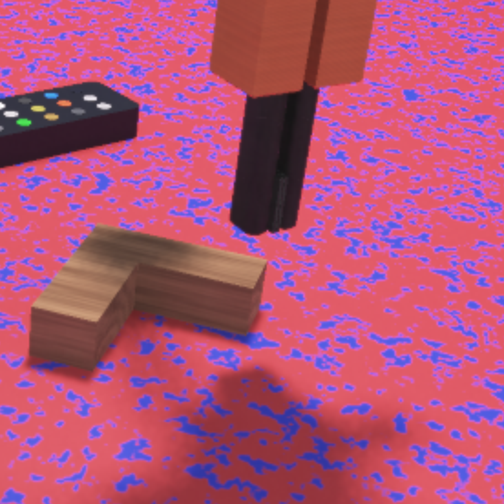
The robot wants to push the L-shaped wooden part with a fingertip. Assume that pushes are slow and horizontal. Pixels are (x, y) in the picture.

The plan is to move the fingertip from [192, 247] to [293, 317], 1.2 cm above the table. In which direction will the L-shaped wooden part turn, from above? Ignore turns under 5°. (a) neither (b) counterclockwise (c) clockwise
c
